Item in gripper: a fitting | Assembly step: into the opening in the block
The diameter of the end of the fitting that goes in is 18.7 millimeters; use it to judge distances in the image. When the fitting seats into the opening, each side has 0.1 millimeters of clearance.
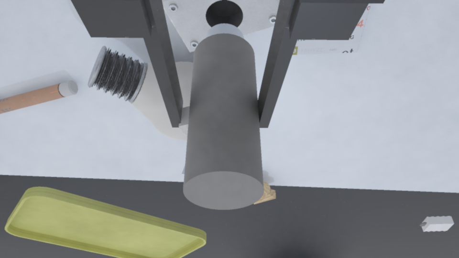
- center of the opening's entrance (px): x=224, y=16
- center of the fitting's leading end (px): x=224, y=39
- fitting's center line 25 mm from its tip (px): x=224, y=76
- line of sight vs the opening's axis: 36°
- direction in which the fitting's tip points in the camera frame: [0.00, -0.79, 0.61]
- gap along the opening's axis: 18 mm
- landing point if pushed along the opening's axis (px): x=224, y=16

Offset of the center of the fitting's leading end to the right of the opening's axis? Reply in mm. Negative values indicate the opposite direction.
0

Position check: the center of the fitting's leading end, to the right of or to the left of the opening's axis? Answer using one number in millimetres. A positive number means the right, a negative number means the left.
0

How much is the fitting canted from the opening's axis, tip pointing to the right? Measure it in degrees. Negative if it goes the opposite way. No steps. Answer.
0
